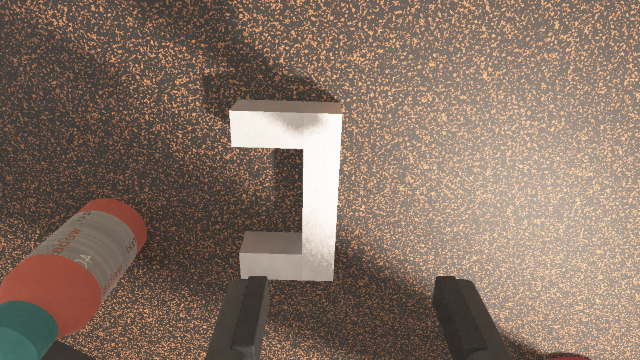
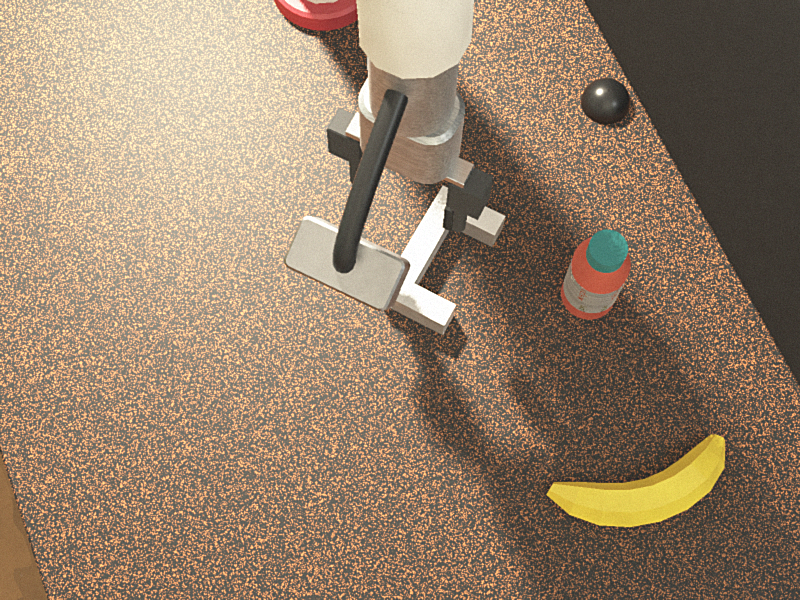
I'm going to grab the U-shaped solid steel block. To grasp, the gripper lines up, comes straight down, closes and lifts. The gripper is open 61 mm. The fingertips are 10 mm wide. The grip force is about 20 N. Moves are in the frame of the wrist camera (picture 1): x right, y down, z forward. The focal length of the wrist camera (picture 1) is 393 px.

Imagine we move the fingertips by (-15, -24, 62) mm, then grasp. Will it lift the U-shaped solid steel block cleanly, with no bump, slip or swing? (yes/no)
no
